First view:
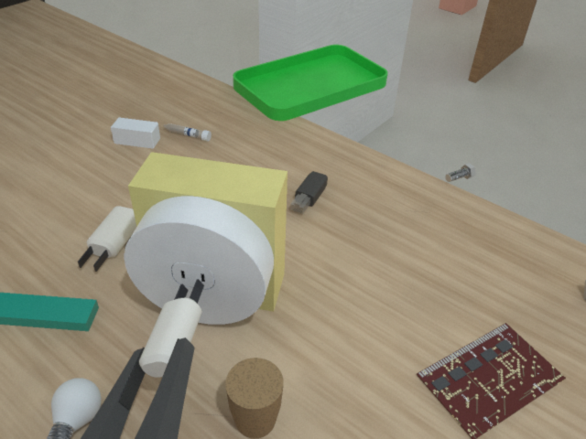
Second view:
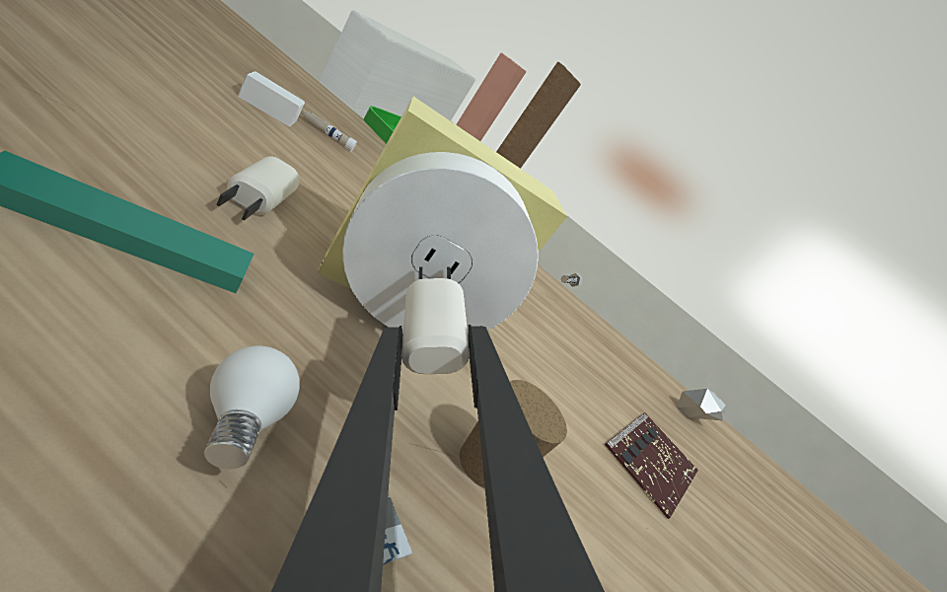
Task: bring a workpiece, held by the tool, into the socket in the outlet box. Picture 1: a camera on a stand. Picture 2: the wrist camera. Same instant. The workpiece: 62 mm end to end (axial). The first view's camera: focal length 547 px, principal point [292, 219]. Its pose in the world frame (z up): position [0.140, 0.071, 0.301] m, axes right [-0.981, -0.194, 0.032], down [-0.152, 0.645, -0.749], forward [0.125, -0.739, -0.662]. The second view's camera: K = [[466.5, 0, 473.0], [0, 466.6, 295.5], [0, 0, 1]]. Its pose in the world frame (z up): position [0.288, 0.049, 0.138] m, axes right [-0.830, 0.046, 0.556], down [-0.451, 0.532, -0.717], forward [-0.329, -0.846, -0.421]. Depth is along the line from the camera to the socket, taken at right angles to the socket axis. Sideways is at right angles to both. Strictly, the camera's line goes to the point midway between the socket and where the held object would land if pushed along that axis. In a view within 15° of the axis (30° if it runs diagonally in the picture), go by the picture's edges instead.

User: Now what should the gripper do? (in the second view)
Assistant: Roll the workpiece 32 deg clockwise, as seen from its tail end. Shift the workpiece 3 mm right and 5 mm towards the camera. Then slide it straight in.
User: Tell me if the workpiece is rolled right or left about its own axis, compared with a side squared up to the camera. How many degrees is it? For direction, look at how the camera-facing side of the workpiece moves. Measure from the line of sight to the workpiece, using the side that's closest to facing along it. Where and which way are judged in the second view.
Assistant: 0 deg
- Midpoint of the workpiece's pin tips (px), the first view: [192, 284]
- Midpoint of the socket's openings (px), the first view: [192, 276]
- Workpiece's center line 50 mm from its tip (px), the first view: [165, 351]
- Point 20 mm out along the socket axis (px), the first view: [181, 300]
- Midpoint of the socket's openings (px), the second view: [442, 261]
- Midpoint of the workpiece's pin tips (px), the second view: [434, 272]
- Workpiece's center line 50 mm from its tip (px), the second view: [435, 339]
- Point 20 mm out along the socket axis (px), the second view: [441, 283]
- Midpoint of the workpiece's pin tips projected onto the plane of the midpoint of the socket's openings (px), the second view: [434, 270]
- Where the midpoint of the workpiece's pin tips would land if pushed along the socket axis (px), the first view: [193, 282]
